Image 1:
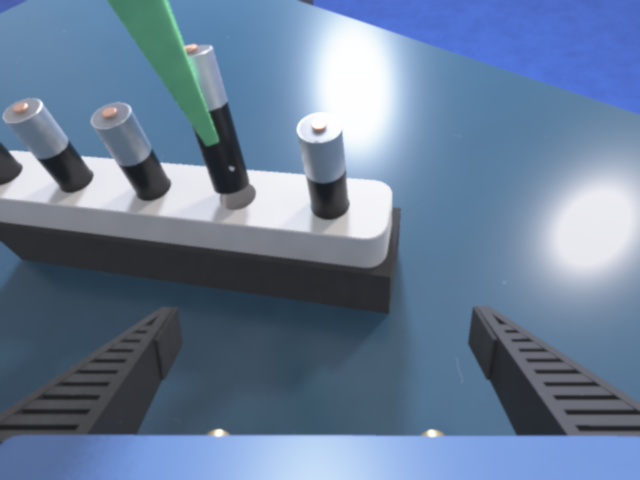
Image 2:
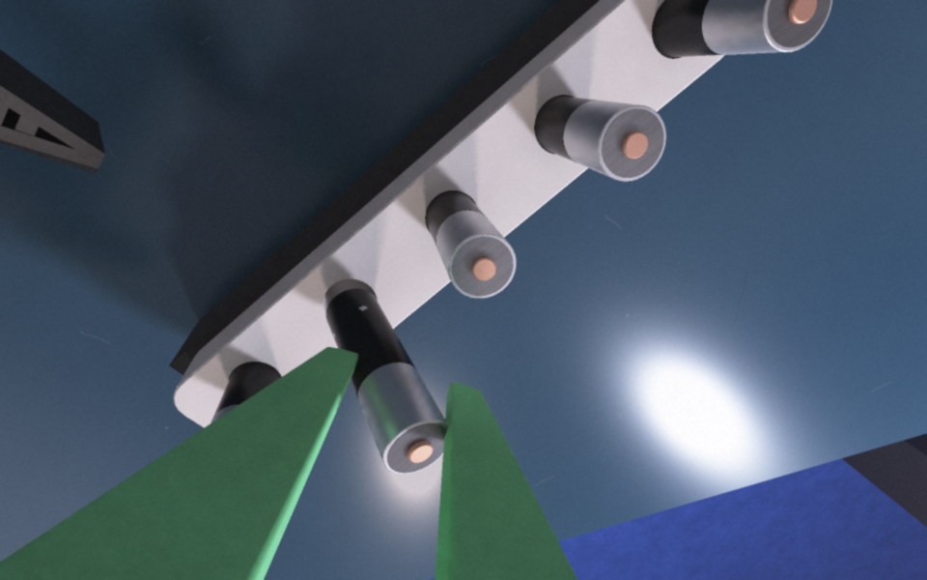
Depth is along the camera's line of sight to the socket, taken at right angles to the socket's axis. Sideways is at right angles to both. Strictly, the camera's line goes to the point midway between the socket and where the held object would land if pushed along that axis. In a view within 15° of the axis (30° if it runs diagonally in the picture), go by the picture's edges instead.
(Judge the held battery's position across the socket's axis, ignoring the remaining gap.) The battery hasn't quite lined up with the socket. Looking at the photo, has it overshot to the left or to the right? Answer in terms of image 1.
It has overshot to the left.

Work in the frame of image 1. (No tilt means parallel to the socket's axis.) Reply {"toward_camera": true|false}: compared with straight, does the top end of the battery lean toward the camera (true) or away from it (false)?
{"toward_camera": false}

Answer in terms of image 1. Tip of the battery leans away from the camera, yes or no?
No

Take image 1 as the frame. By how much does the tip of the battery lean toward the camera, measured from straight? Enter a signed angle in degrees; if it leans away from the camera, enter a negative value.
17°
